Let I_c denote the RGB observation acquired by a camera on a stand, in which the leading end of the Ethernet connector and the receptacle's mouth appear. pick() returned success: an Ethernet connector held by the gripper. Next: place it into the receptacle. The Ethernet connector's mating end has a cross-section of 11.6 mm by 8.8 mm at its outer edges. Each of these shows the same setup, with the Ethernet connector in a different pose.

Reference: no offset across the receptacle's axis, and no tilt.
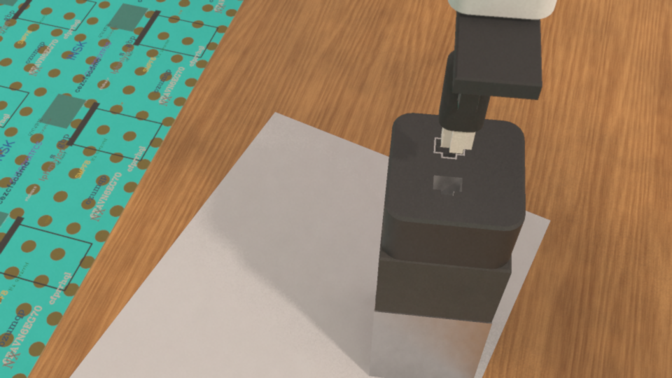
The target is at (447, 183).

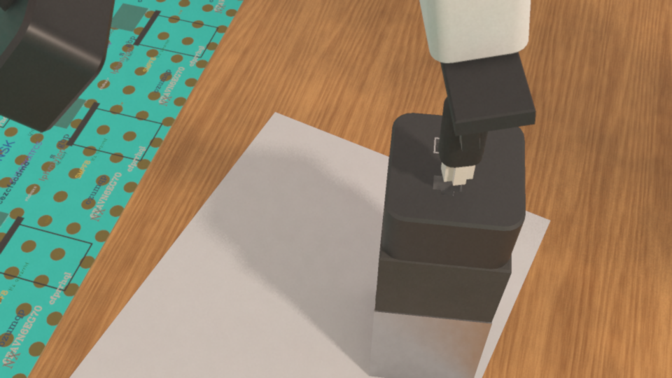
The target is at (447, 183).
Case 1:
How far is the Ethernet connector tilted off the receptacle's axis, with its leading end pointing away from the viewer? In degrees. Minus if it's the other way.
1.4

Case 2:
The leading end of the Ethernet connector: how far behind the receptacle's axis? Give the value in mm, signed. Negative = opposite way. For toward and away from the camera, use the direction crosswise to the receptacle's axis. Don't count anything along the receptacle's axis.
-1.3

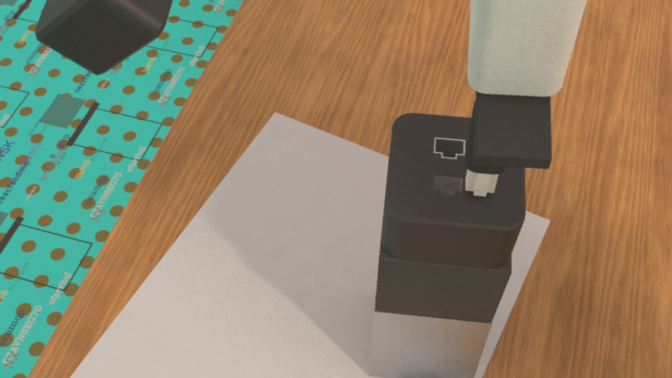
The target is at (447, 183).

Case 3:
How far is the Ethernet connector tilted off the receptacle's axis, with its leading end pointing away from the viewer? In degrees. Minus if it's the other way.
-7.5

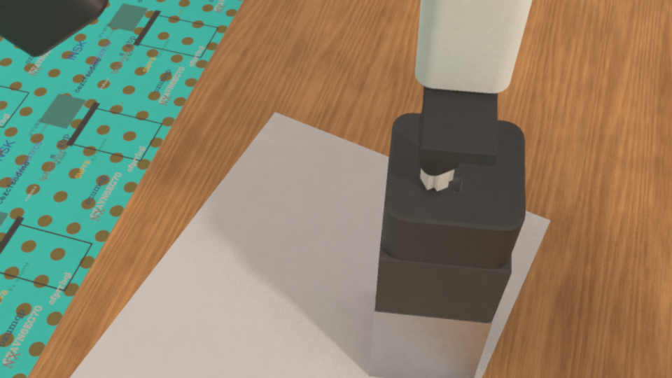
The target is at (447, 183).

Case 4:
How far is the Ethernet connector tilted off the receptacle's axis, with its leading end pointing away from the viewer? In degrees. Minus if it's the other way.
2.3

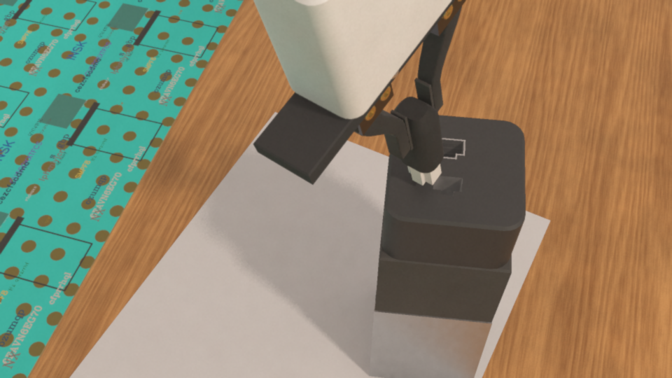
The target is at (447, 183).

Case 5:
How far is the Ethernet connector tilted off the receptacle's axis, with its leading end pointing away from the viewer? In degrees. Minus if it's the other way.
7.6

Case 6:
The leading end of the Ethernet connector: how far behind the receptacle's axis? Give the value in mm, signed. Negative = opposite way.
0.0

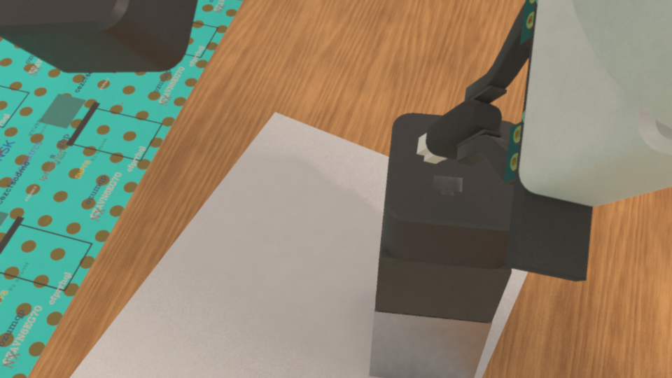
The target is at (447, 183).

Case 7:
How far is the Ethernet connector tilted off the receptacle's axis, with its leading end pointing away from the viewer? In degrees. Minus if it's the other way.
18.3

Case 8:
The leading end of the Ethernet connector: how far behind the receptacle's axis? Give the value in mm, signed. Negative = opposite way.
0.2

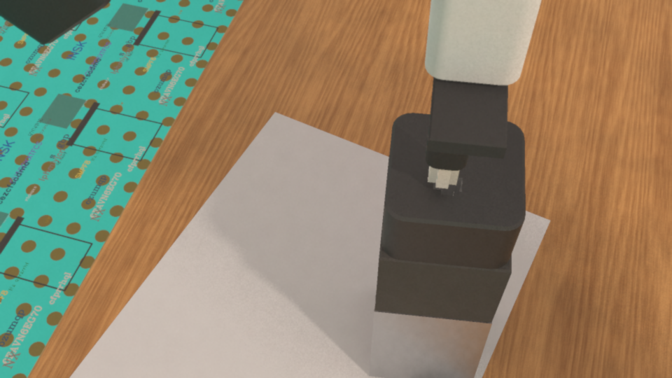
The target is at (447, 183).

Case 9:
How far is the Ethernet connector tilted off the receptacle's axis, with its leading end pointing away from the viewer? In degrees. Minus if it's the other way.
0.0

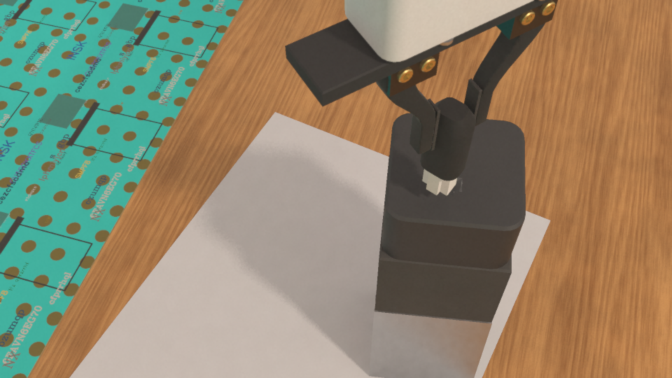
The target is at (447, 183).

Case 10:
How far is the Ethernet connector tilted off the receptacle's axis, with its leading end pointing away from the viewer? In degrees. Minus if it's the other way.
2.1

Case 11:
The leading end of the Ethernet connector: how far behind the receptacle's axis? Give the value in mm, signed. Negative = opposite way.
-7.2
